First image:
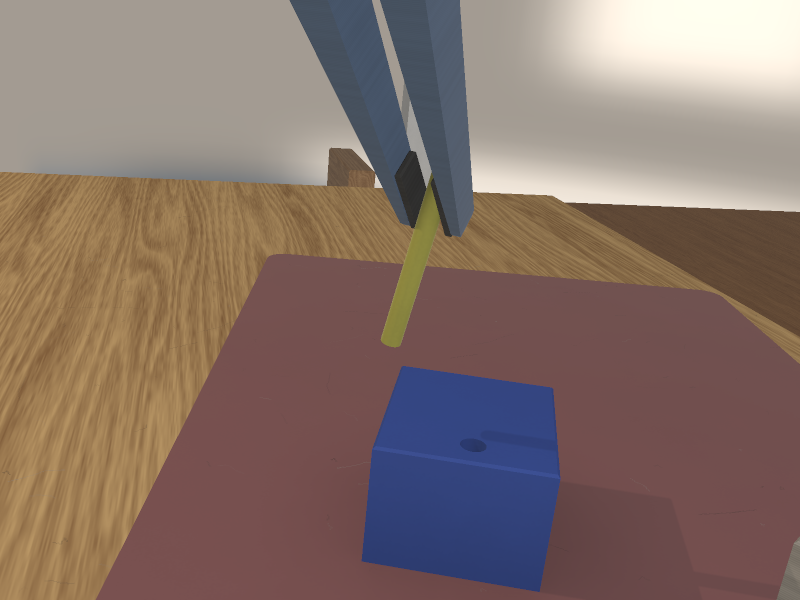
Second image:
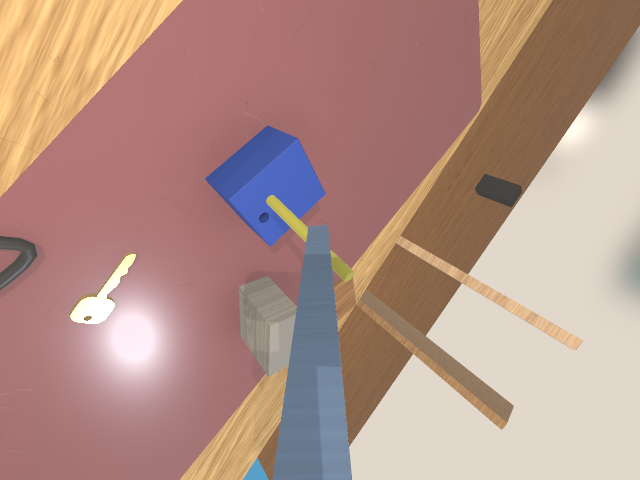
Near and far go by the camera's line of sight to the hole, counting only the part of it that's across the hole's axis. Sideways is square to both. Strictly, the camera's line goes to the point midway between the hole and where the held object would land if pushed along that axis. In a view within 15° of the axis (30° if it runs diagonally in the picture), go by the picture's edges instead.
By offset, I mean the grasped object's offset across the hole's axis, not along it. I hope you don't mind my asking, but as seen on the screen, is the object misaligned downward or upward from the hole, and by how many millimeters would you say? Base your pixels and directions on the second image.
Upward, 11 mm
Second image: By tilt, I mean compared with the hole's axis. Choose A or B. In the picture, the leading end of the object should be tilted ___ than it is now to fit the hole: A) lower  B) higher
A
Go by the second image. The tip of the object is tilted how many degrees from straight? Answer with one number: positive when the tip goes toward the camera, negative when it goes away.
+10°
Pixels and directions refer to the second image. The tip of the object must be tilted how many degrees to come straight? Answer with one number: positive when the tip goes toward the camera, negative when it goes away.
-10°
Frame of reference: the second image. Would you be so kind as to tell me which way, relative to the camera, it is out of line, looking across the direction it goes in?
Toward the camera
